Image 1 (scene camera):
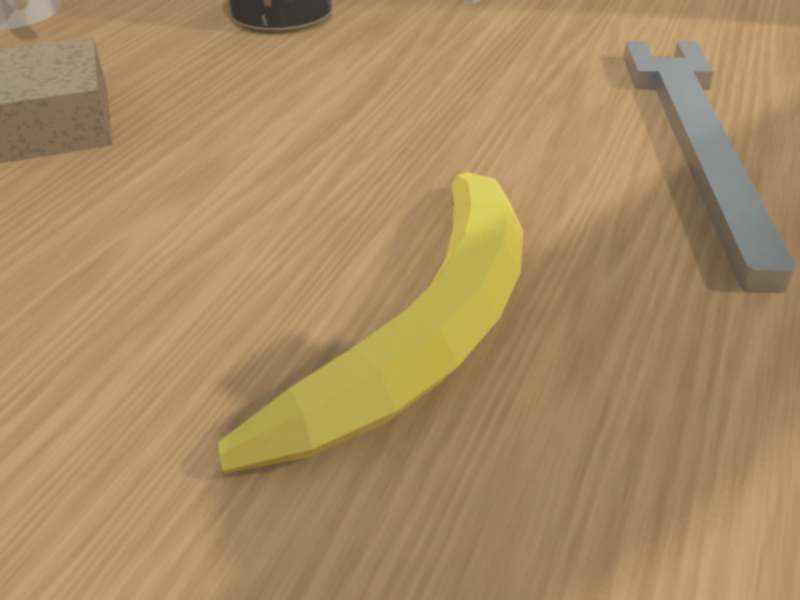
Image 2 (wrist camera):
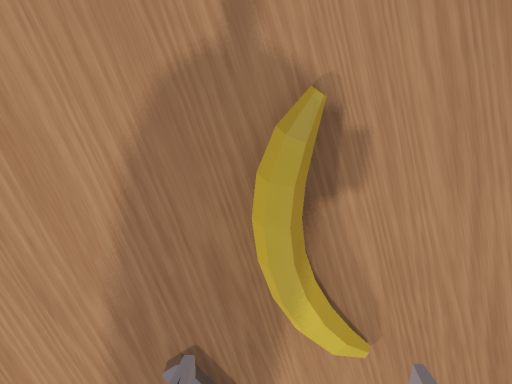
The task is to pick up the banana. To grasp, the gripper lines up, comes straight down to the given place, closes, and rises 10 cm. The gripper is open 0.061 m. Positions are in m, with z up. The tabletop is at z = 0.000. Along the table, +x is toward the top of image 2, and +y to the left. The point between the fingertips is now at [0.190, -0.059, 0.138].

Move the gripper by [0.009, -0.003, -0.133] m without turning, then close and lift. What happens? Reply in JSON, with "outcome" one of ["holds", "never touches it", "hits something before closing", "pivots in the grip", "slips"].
{"outcome": "holds"}
